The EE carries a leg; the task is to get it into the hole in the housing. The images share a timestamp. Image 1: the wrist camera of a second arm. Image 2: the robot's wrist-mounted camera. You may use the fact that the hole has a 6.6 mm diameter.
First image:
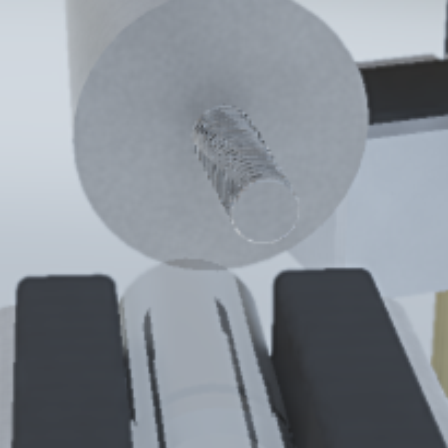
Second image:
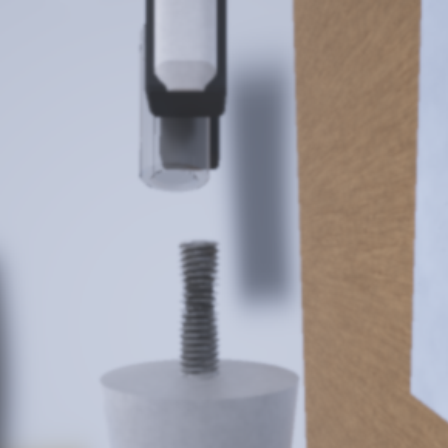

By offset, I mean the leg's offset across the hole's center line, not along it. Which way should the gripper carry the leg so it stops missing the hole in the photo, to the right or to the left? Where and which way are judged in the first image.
It should carry it to the left.
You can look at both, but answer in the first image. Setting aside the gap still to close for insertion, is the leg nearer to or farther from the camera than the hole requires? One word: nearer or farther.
nearer
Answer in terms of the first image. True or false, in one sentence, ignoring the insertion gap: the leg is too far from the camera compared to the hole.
False, it is not too far from the camera.
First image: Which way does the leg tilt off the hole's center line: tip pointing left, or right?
Right
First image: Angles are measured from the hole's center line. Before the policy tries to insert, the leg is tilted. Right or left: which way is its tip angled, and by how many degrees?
Right, 5 degrees
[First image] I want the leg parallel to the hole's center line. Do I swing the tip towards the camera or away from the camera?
Towards
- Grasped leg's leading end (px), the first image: (266, 212)
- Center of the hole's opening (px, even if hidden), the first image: (185, 323)
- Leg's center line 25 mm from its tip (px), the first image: (208, 110)
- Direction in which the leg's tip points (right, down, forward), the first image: [0.11, 0.34, -0.93]
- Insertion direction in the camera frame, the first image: [0.02, 0.34, -0.94]
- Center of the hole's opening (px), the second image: (174, 180)
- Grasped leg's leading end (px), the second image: (198, 242)
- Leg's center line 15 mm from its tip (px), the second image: (199, 348)
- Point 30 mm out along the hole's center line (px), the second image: (174, 367)
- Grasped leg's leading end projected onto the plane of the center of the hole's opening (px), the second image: (198, 159)
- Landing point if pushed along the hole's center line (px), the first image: (286, 273)
